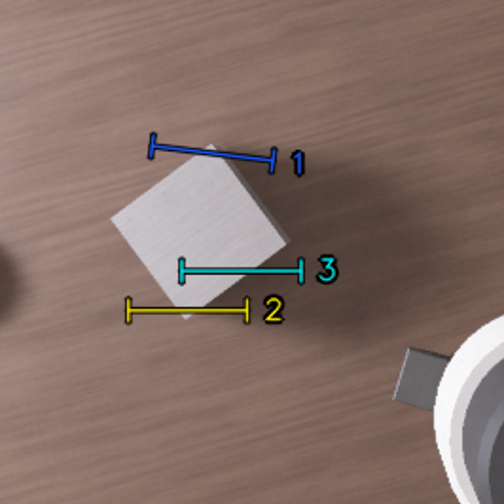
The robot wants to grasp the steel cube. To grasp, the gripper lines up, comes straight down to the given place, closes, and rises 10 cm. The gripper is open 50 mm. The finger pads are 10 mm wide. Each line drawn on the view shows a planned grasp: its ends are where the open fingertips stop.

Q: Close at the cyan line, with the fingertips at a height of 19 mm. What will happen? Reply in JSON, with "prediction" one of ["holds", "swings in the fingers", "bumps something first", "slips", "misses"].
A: {"prediction": "bumps something first"}
